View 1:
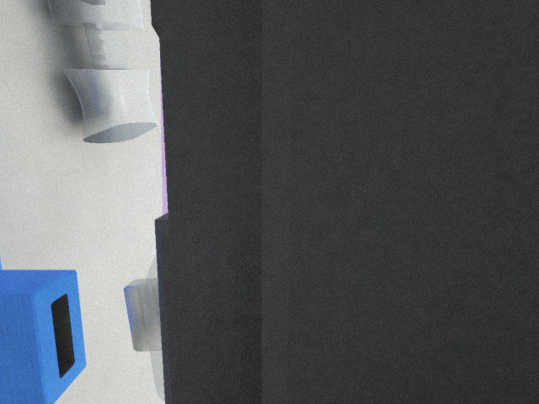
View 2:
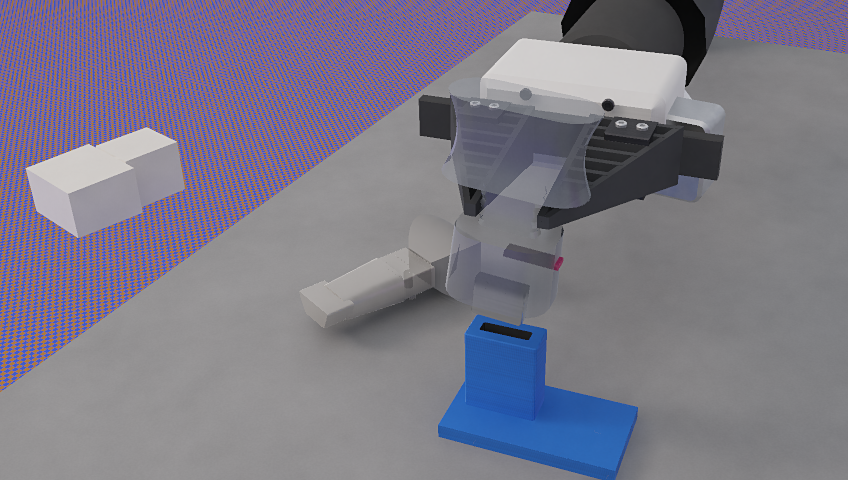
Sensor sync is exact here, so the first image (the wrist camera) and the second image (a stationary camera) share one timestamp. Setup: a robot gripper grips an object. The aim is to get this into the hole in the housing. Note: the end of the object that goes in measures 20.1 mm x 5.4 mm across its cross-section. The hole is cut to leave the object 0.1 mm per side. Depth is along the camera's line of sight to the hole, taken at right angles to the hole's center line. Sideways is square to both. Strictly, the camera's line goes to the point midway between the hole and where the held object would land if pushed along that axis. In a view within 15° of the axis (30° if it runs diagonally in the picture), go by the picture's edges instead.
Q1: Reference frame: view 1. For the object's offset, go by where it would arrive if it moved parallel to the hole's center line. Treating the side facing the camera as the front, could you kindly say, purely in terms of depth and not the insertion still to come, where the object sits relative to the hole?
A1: Behind it

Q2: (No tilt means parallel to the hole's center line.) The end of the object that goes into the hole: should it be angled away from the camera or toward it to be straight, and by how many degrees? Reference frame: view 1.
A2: Toward the camera, 5°

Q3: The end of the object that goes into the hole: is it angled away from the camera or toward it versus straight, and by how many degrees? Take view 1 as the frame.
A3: Away from the camera, 5°

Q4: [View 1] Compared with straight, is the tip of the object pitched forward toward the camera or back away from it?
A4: The tip is pitched back away from the camera.

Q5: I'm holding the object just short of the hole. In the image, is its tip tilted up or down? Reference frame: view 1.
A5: Down

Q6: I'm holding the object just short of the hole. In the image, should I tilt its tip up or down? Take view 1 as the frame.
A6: Up

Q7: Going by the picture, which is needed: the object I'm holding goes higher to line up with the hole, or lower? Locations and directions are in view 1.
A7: lower

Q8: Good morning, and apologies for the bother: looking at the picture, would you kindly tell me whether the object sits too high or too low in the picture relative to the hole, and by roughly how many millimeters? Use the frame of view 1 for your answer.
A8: Too high, by 4.8 mm

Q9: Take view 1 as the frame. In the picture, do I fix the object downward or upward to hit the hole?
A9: Fix it downward in the picture.
